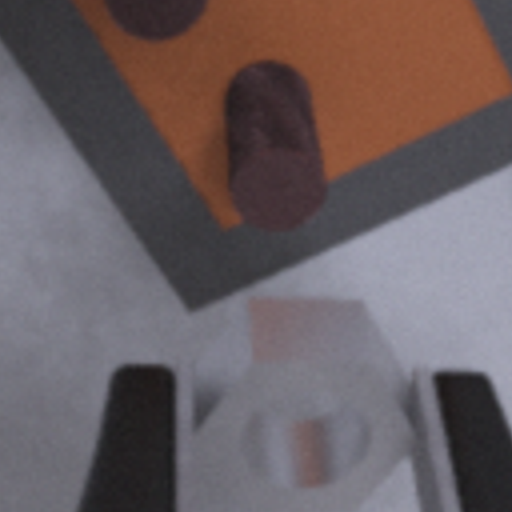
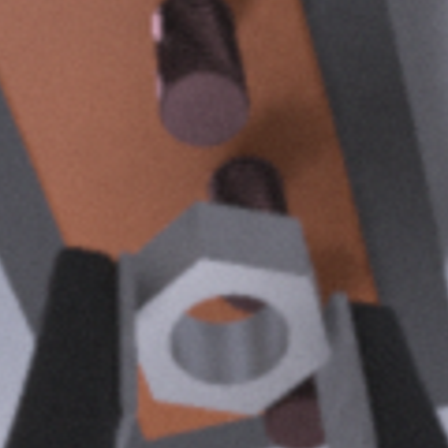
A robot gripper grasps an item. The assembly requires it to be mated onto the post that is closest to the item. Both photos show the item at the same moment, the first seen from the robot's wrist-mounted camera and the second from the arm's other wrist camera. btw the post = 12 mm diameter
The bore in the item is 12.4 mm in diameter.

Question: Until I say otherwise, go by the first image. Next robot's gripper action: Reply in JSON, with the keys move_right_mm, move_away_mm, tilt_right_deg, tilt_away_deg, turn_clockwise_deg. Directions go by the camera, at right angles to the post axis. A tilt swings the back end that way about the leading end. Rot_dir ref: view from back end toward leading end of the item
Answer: {"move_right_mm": 0.0, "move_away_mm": 0.0, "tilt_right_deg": 0, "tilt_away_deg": 0, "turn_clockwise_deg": 0}
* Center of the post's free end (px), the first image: (278, 193)
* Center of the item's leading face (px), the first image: (298, 374)
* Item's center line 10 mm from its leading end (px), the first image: (305, 439)
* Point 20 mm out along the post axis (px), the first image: (289, 290)
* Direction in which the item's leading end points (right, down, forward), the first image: [0.05, -0.53, 0.85]
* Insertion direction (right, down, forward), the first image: [0.05, -0.53, 0.85]
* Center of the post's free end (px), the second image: (204, 111)
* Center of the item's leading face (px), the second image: (223, 279)
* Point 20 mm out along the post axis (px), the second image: (214, 201)
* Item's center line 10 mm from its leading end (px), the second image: (229, 339)
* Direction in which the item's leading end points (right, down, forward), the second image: [0.05, -0.53, 0.85]
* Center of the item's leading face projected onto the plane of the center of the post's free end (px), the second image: (204, 110)
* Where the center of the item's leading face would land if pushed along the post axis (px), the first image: (278, 193)
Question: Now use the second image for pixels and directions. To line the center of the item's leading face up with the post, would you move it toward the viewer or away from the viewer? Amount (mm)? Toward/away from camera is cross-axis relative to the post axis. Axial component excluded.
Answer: 0.0 mm
